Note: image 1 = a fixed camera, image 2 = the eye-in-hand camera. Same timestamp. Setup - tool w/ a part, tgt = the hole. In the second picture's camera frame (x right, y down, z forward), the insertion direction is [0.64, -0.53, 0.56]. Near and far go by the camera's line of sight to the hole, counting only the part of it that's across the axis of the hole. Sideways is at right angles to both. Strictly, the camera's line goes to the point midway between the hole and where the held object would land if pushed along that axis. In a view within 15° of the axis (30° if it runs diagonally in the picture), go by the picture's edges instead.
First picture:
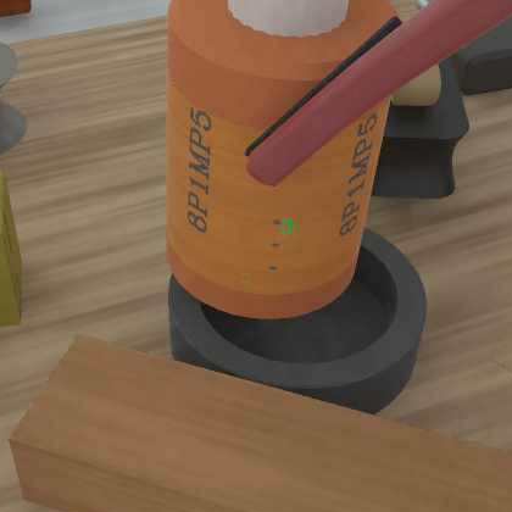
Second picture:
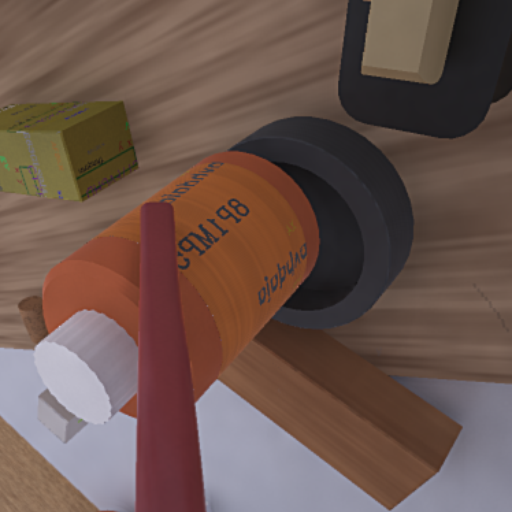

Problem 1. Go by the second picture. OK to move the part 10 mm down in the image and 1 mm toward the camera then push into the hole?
Not yet. Swing the part's back end 2.1° up in the image, pivoting on its leading end. Then make that move, and slide it straight in.
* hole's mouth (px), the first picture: (297, 289)
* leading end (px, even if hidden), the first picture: (260, 257)
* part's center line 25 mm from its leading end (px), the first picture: (269, 170)
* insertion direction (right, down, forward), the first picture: [-0.02, 0.71, 0.71]
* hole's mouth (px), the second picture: (284, 240)
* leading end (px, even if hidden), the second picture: (248, 223)
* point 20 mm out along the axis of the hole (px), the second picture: (246, 274)
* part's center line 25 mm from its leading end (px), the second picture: (199, 268)
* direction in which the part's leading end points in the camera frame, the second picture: [0.61, -0.55, 0.57]
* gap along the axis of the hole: 5 mm
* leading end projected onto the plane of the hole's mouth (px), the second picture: (258, 216)
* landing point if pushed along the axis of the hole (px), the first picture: (259, 273)
